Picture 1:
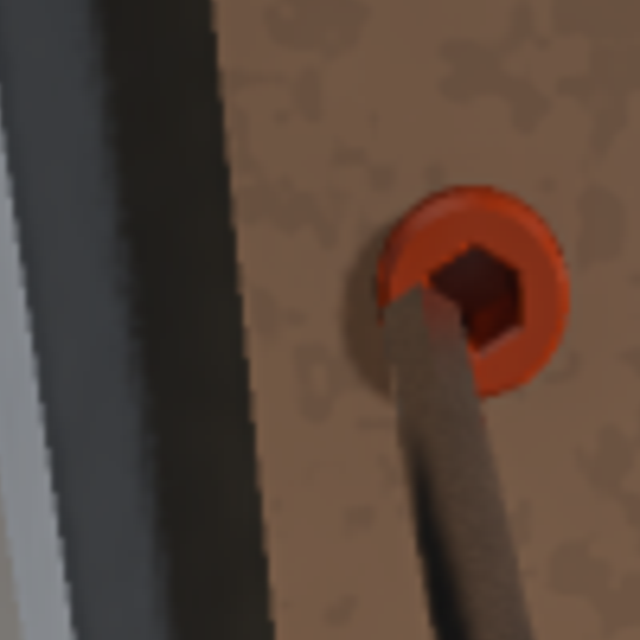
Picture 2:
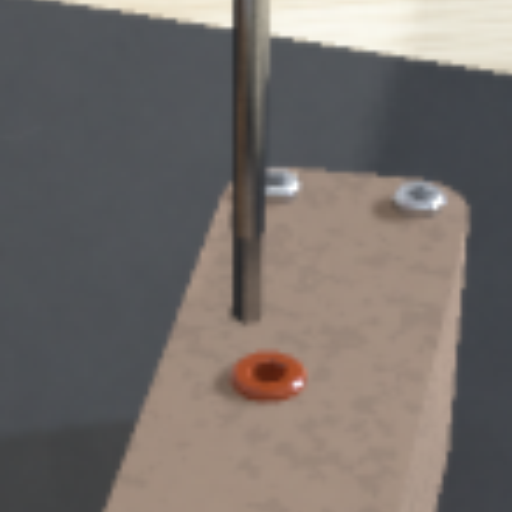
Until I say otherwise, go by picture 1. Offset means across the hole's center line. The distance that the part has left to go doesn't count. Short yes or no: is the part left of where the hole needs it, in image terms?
Yes
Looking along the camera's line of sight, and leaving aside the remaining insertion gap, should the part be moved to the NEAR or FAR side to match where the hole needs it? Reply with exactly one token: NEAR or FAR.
FAR
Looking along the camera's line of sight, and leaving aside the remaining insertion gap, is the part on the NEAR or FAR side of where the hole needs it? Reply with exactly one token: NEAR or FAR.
NEAR
